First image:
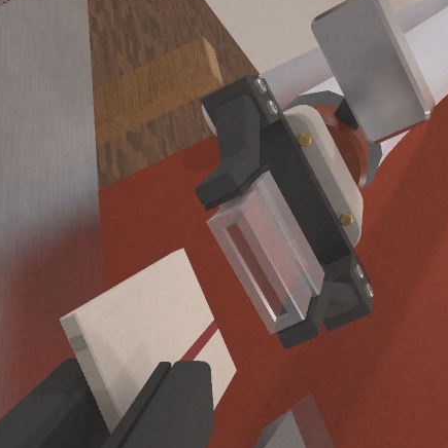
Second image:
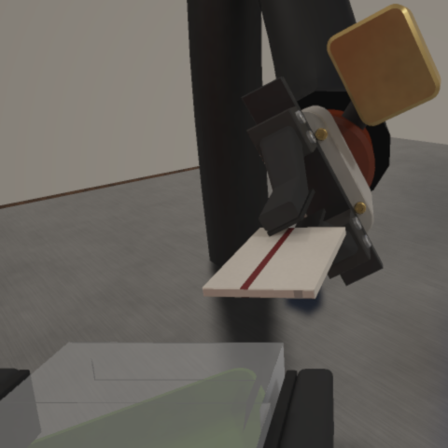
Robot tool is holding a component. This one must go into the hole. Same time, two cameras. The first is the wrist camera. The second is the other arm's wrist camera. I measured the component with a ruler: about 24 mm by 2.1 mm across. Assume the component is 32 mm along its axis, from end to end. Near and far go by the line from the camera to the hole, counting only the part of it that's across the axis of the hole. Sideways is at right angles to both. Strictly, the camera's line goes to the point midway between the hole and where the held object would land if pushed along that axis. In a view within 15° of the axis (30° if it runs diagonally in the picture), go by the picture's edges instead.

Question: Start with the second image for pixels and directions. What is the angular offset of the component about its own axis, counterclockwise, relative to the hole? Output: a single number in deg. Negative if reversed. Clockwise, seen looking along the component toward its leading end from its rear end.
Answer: -3.4
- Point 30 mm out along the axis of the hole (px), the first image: (214, 346)
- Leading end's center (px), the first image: (205, 311)
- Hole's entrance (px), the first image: (255, 272)
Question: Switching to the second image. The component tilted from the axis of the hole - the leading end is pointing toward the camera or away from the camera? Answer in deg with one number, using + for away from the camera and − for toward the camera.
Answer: 7.4
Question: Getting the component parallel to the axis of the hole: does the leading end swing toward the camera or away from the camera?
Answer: Toward
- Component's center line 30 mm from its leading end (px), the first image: (118, 403)
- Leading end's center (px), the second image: (257, 293)
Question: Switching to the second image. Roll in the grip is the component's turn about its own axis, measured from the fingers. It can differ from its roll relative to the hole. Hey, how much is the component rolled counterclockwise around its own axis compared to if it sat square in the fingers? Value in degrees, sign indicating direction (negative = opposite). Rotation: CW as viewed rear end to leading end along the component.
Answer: 23.3
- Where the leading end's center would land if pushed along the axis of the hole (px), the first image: (242, 256)
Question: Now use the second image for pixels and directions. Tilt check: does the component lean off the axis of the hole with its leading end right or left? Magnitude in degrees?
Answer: Left, 4.2°
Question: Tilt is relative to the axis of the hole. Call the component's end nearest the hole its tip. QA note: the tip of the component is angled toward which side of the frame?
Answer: Left
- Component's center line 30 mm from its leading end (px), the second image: (300, 233)
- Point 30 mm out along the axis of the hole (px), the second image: (240, 278)
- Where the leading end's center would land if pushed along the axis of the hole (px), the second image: (213, 374)
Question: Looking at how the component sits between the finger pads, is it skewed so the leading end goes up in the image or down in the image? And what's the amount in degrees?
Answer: Down, 0.3°
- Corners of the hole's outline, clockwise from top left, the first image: (224, 229), (235, 223), (286, 314), (275, 318)
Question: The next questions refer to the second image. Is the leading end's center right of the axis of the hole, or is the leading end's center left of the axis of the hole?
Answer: Right
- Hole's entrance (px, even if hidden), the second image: (180, 368)
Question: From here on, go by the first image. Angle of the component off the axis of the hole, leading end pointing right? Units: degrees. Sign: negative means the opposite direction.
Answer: 4.2
